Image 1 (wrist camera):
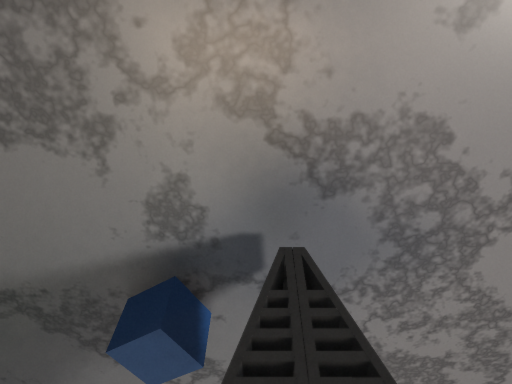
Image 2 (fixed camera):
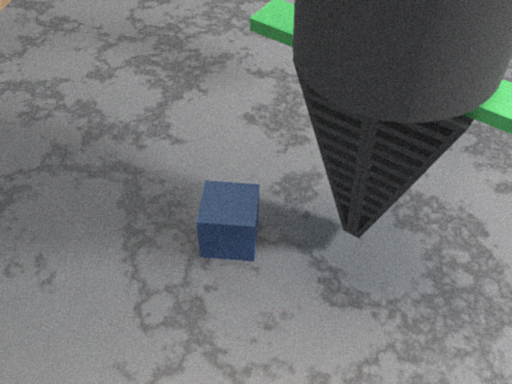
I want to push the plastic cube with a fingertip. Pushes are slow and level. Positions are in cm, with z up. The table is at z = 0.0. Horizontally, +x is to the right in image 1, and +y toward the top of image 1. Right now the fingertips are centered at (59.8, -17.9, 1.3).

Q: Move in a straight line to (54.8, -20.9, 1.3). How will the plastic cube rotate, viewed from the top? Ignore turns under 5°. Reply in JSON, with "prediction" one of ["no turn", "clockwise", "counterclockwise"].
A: {"prediction": "counterclockwise"}

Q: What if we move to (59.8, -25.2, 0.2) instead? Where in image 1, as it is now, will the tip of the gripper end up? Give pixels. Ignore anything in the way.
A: (281, 370)

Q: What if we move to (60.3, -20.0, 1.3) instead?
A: (301, 310)

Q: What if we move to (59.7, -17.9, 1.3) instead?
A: (287, 265)
